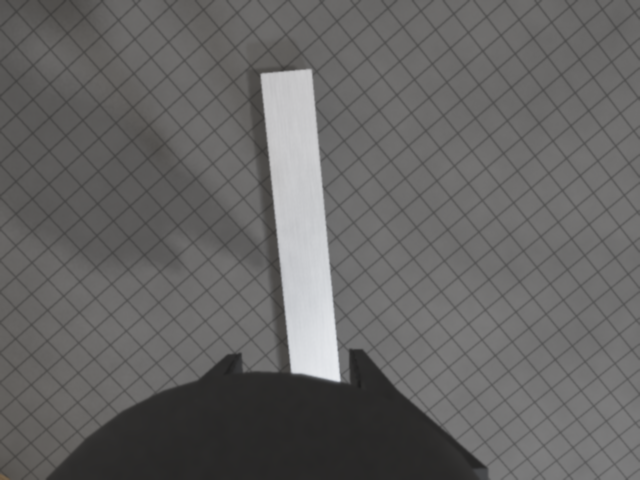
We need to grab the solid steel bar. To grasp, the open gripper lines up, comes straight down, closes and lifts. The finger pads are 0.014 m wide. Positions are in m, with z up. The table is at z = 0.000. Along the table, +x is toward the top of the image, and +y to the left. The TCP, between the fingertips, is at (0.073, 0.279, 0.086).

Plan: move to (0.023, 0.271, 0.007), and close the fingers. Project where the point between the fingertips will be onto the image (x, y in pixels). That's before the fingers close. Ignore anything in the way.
(314, 387)

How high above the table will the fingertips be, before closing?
0.007 m

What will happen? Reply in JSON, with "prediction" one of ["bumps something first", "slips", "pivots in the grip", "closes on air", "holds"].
{"prediction": "pivots in the grip"}

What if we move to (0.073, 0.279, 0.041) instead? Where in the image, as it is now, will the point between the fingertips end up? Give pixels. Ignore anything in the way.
(300, 330)

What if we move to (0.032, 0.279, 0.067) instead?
(298, 429)
